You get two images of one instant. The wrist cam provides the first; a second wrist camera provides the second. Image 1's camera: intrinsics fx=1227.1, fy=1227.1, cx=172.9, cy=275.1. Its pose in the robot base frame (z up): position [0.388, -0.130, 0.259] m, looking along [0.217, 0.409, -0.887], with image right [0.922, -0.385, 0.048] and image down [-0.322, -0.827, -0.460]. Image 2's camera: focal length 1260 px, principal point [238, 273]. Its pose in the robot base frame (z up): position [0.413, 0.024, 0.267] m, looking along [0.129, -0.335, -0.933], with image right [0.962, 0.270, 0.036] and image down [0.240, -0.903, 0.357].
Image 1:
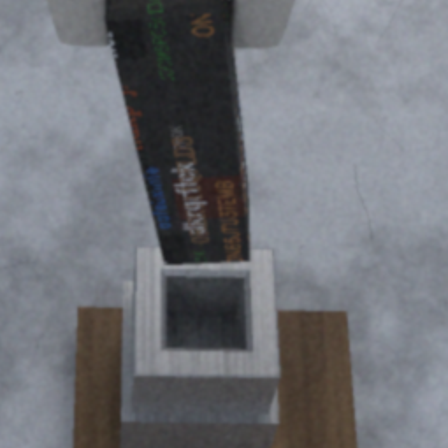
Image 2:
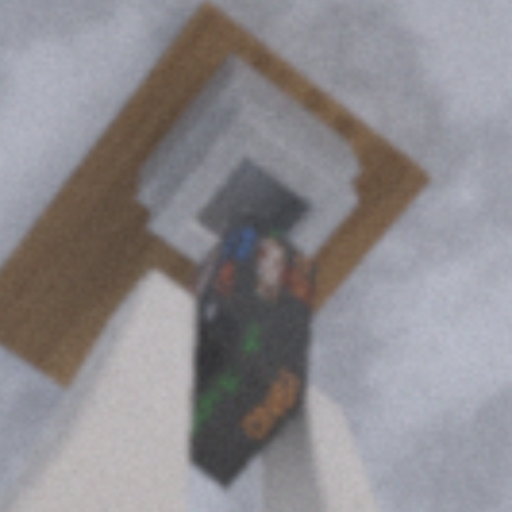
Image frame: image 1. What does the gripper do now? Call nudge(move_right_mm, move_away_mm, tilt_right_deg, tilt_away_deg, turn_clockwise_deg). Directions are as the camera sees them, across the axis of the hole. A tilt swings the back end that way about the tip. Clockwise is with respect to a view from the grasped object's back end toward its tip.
nudge(1.9, 0.0, 9, 0, -1)
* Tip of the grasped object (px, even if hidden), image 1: [207, 229]
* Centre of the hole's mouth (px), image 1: [206, 309]
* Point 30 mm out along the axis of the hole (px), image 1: [218, 231]
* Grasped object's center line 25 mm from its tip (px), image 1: [193, 145]
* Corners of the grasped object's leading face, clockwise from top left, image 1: [171, 199], [243, 196], [245, 259], [170, 263]
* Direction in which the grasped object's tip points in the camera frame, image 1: [0.11, 0.47, 0.87]
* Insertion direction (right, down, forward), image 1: [-0.05, 0.46, 0.89]
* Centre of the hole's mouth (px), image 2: [253, 215]
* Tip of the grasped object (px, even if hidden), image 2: [254, 267]
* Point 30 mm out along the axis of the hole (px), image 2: [262, 274]
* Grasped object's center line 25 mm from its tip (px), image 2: [242, 311]
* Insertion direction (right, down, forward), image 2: [-0.04, -0.36, 0.93]
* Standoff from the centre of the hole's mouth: 30.3 mm
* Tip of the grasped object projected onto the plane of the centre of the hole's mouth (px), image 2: [246, 208]
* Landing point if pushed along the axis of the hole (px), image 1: [195, 308]
